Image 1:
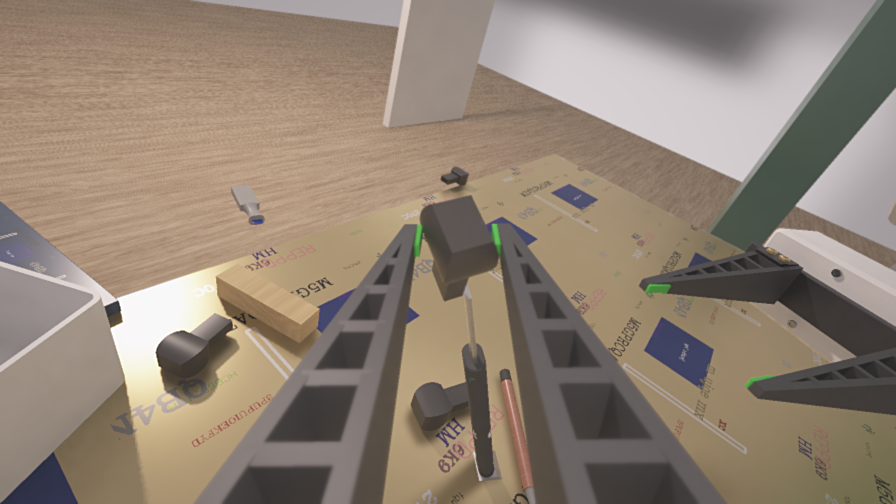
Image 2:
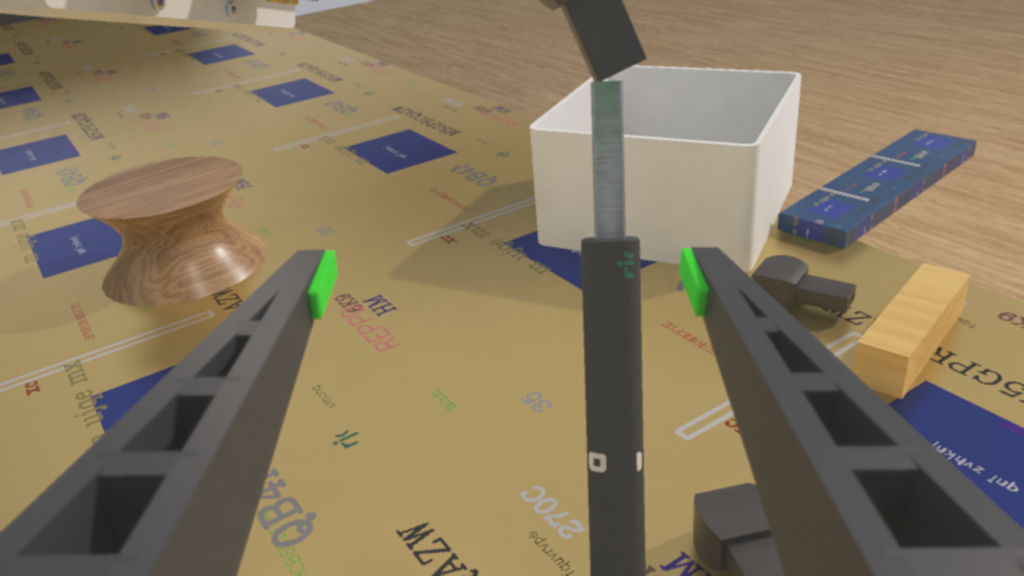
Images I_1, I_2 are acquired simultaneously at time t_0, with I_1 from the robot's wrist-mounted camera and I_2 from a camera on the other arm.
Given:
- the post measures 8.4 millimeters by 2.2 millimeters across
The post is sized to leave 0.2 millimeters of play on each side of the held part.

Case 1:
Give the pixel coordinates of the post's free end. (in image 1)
[466, 291]
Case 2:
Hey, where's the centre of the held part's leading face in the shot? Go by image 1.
[447, 282]
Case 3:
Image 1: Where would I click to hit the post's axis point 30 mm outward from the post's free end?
[460, 228]
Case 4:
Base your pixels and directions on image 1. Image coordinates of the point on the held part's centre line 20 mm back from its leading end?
[453, 257]
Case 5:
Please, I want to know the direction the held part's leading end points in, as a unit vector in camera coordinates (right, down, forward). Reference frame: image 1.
[-0.13, 0.51, 0.85]
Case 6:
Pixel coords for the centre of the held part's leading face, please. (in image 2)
[620, 71]
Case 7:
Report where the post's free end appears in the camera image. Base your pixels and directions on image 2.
[606, 81]
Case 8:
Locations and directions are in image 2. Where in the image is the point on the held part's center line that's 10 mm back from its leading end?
[605, 35]
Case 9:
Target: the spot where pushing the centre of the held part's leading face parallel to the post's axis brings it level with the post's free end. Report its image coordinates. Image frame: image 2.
[620, 82]
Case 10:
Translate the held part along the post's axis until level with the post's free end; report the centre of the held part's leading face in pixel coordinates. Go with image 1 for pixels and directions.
[447, 288]
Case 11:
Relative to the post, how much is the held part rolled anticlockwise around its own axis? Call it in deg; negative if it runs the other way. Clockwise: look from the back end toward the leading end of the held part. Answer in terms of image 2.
+10.7
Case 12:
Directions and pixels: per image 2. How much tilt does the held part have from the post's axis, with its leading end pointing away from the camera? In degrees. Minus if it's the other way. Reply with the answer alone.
+8.6
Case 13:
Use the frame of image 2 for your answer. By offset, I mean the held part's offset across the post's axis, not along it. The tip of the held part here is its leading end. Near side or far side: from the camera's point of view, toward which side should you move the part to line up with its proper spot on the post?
Near side
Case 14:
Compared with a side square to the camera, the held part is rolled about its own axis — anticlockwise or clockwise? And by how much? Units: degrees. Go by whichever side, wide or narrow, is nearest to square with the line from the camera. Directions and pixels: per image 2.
11.5° anticlockwise
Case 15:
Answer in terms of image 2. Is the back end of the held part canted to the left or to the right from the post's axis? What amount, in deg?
22.5° left
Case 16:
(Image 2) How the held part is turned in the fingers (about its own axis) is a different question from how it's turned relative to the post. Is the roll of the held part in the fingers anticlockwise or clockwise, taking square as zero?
anticlockwise
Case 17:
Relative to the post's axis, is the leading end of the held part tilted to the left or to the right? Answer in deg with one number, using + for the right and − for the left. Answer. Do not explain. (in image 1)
-10.2
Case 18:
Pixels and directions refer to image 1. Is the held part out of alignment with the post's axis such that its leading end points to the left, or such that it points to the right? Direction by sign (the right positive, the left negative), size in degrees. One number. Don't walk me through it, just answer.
-10.2
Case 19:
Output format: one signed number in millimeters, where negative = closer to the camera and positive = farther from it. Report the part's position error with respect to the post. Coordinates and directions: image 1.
3.0
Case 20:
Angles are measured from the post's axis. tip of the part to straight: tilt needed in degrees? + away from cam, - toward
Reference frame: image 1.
-21.8°
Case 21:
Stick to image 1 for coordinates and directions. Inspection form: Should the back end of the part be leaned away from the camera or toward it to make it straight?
The back end should be leaned 21.8° away from the camera.
